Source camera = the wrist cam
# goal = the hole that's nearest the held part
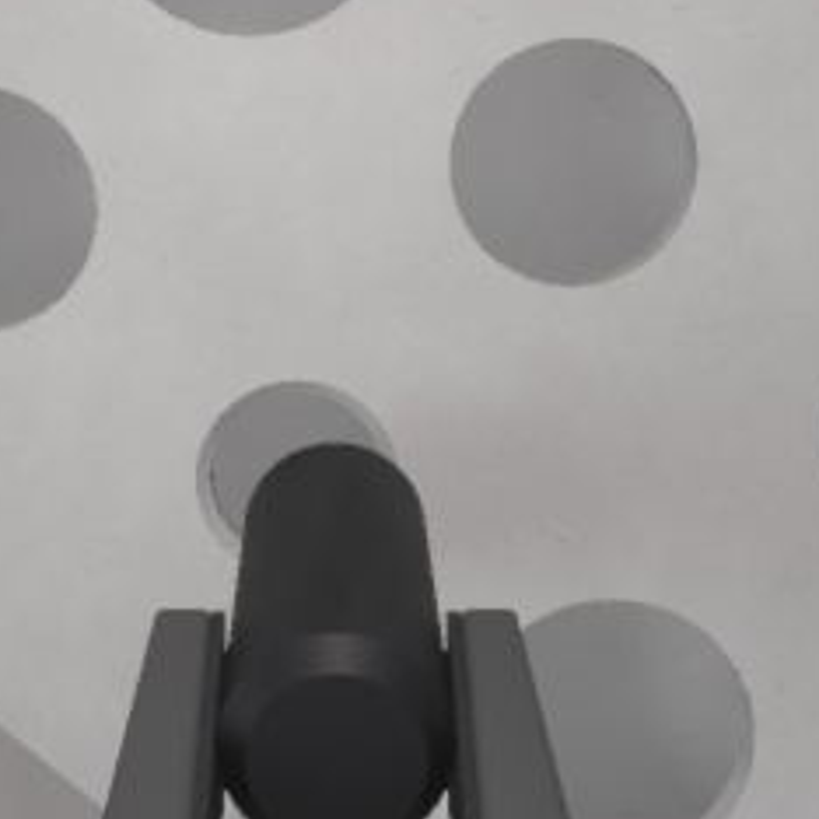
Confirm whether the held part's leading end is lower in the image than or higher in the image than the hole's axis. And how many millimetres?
1.8 mm lower
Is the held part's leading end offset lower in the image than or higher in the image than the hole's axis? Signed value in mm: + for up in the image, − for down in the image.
-1.8
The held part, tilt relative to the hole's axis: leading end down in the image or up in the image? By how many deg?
4° up
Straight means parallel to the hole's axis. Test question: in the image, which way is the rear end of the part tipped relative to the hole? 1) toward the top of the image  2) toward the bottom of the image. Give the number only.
2
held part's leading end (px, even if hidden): (334, 521)
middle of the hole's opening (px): (297, 480)
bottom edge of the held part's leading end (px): (334, 585)
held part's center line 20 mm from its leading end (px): (335, 606)
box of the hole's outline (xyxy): [209, 394, 384, 565]
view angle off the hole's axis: 14°
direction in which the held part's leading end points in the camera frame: [0.00, -0.19, 0.98]
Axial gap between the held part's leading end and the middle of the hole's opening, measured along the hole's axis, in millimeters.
Unclear when looking along the axis: about 0 to 18 mm. A side view would settle it.
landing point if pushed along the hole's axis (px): (334, 498)
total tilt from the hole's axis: 5°
